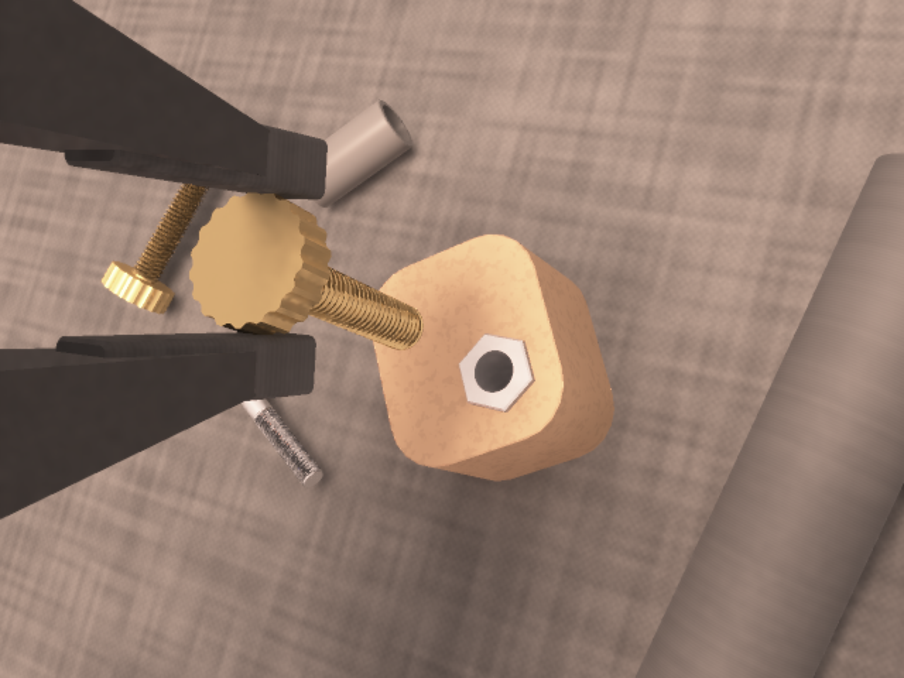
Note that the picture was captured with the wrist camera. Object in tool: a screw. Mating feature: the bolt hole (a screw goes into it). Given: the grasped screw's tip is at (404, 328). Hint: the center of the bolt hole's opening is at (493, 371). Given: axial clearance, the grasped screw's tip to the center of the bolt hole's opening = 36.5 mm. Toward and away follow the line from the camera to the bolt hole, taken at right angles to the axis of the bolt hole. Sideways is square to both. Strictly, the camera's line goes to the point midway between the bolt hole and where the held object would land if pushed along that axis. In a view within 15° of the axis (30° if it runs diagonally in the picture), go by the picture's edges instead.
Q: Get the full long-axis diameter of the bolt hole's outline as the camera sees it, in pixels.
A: 43 px

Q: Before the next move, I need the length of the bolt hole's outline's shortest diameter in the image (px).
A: 38 px

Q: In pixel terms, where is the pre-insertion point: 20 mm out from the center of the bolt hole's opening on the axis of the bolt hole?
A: (448, 351)

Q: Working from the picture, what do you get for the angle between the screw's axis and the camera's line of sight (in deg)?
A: 33 degrees

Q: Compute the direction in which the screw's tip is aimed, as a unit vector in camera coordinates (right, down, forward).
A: [0.46, 0.21, 0.87]

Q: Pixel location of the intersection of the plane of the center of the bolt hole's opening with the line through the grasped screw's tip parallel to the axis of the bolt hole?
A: (493, 368)

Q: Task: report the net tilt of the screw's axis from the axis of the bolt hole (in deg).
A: 0 degrees
